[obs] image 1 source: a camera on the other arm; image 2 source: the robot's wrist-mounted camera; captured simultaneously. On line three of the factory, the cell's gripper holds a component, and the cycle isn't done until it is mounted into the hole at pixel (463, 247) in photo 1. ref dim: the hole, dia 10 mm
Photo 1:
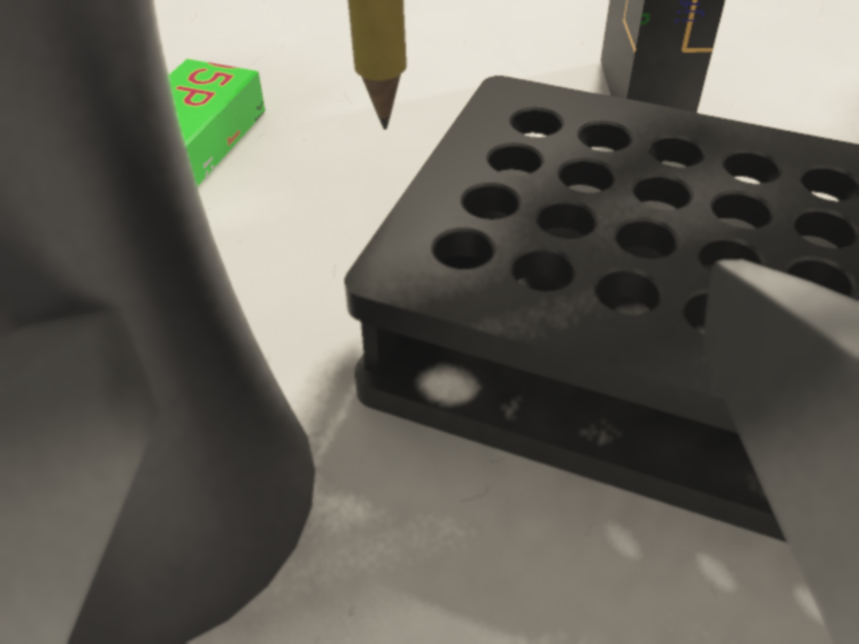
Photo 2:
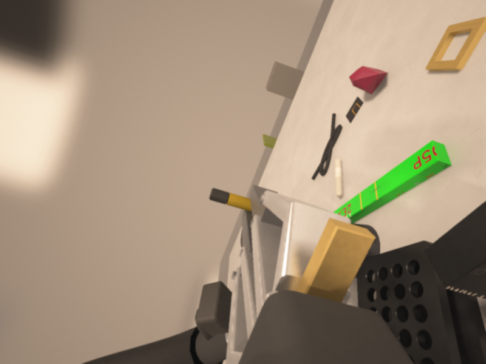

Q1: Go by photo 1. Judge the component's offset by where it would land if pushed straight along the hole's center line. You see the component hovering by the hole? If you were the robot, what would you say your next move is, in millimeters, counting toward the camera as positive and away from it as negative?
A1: +26 mm

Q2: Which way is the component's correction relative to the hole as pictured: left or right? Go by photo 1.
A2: Right
